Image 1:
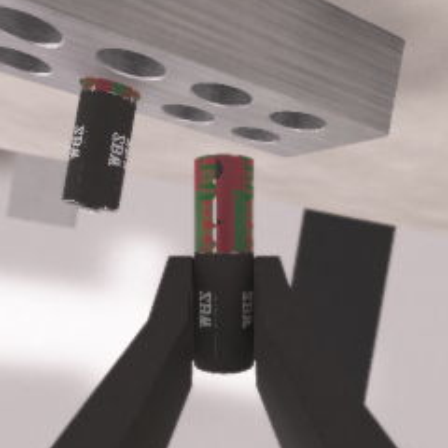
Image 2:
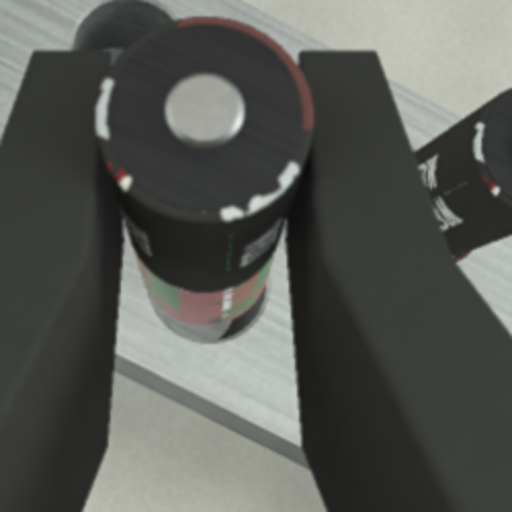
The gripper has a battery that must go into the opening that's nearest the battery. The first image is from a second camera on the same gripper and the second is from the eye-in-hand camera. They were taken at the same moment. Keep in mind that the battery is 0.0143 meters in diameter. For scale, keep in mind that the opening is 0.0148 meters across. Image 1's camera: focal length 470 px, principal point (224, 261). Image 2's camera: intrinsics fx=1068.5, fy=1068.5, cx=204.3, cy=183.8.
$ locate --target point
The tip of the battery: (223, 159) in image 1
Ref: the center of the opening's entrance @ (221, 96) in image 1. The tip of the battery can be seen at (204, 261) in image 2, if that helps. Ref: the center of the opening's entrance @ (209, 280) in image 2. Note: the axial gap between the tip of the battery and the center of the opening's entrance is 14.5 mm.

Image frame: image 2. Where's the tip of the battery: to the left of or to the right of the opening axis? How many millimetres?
3.1 mm left

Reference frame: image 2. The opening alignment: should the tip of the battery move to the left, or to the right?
right

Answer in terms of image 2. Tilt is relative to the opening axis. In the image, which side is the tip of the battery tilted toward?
Right

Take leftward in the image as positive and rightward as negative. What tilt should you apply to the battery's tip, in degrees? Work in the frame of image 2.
10°

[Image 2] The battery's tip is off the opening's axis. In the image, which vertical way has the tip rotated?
Down

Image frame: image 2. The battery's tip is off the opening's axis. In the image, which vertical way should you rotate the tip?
Up
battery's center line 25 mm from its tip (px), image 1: (223, 264)
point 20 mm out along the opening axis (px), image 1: (207, 179)
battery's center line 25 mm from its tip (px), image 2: (204, 207)
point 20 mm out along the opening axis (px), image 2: (242, 255)
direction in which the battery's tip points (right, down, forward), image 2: [0.00, 0.26, 0.97]
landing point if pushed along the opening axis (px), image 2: (184, 279)
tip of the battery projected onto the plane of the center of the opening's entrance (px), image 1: (234, 98)
